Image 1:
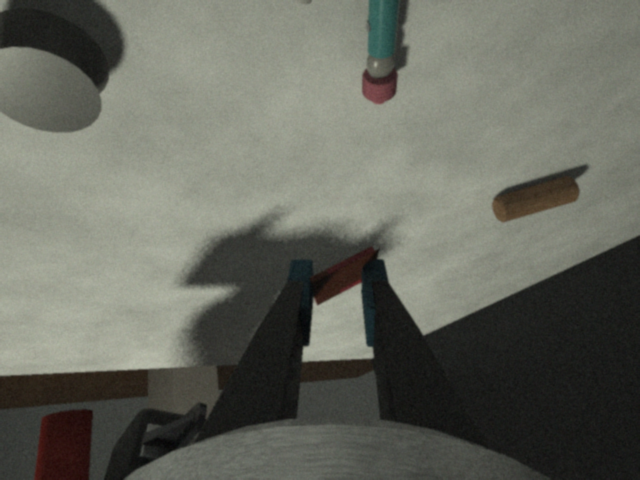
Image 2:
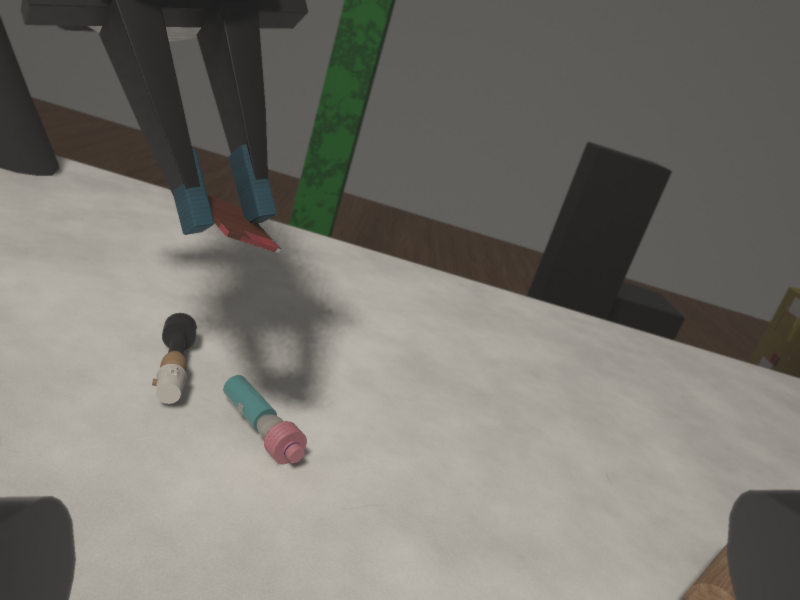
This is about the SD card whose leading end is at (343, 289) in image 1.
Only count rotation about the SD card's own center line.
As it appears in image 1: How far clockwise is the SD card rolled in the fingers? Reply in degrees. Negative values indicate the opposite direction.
-28
